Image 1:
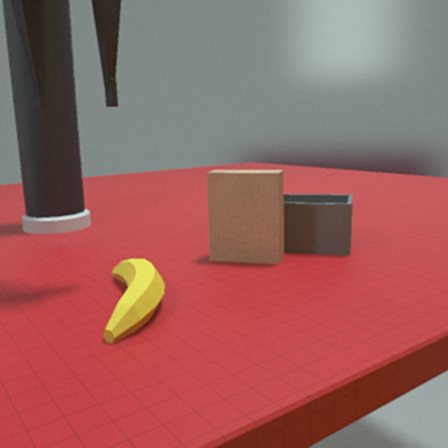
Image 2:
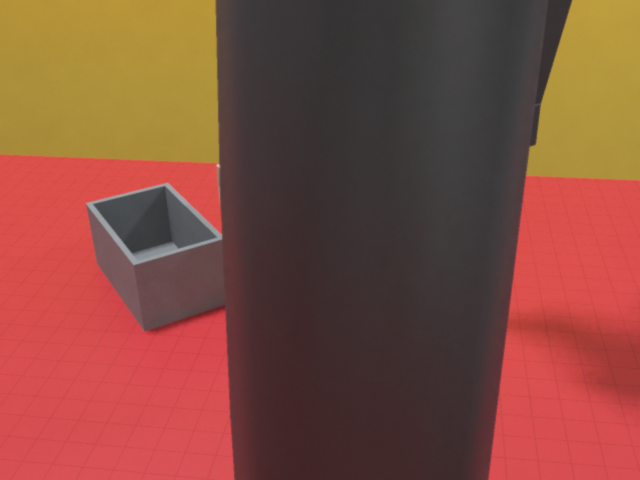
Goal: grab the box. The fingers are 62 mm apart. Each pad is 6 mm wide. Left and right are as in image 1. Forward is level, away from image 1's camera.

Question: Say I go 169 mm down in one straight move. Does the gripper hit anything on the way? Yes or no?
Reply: Yes
